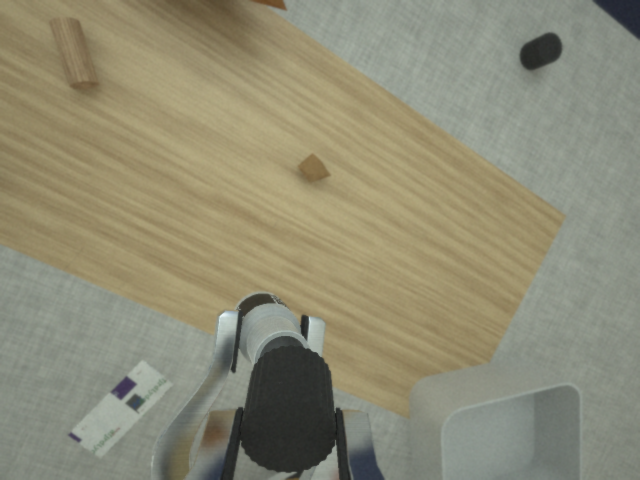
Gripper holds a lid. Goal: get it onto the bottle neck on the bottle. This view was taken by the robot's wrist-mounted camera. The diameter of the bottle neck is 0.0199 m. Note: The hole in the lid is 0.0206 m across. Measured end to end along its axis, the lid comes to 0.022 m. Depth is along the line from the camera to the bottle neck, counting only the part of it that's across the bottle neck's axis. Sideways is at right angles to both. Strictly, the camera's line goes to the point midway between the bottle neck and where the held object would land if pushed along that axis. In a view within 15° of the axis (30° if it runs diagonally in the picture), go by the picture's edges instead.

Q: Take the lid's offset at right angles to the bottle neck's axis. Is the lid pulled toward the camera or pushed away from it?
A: pushed
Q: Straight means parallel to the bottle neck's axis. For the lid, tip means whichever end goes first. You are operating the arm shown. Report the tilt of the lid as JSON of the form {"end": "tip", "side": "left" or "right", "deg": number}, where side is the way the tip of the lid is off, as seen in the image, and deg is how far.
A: {"end": "tip", "side": "right", "deg": 20}
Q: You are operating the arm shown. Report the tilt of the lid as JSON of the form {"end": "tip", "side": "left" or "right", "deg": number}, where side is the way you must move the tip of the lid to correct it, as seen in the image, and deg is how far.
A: {"end": "tip", "side": "left", "deg": 20}
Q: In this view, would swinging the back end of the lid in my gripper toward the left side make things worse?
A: Yes
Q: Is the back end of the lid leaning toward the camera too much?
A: No
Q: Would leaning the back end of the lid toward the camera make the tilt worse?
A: No
